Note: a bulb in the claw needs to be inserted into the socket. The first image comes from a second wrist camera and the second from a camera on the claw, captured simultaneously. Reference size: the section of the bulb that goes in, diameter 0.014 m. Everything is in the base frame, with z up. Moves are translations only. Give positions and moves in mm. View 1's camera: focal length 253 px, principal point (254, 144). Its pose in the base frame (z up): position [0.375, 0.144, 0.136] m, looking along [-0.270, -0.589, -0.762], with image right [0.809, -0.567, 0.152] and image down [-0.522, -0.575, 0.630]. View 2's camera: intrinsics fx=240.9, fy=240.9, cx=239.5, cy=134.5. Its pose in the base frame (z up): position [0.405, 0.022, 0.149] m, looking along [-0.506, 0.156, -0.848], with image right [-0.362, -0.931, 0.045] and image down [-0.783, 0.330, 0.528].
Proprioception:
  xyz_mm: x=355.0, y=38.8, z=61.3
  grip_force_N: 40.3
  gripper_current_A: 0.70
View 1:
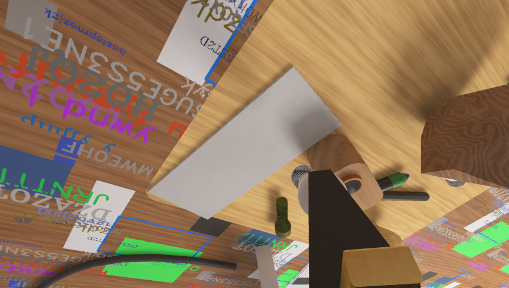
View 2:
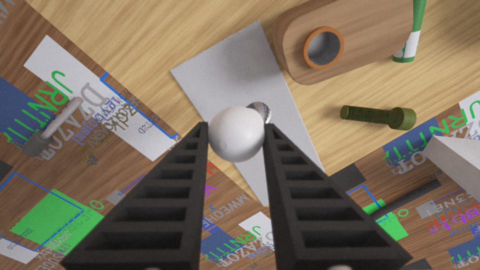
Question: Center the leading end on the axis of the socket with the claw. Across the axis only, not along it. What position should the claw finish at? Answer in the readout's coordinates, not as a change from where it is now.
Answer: x=373.8, y=0.1, z=61.3
